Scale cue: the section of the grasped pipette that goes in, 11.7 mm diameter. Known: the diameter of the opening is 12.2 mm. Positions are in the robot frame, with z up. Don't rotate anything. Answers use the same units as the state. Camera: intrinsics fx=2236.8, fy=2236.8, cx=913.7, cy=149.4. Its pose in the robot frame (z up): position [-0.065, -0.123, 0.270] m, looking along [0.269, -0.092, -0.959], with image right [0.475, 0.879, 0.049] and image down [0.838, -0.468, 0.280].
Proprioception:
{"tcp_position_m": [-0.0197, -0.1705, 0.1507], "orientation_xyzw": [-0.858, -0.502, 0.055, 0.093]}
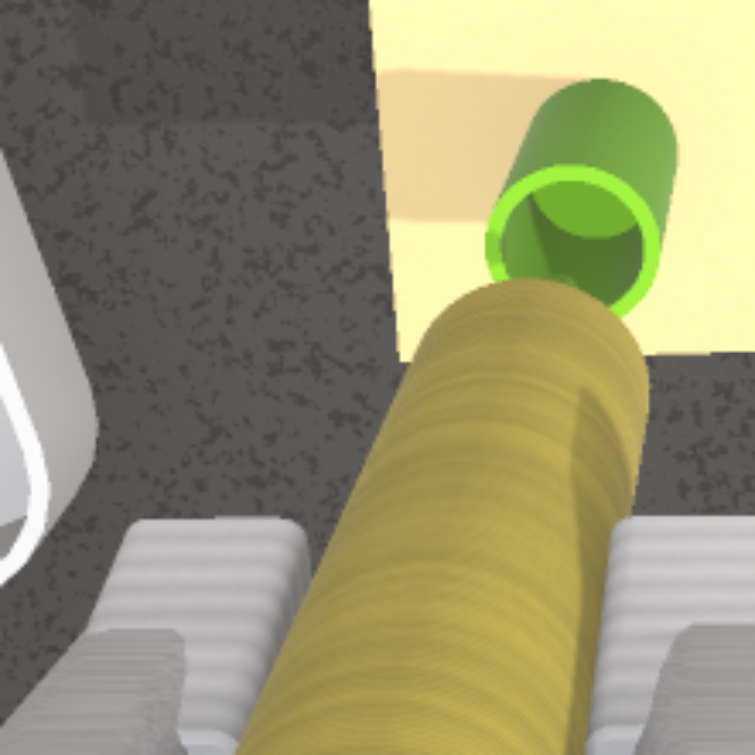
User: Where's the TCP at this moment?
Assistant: [-0.0197, -0.1705, 0.1507]
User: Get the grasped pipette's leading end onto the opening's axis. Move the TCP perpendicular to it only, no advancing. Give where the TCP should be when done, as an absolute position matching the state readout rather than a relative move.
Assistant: [-0.0199, -0.1704, 0.1507]
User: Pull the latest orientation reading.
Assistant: [-0.858, -0.502, 0.055, 0.093]
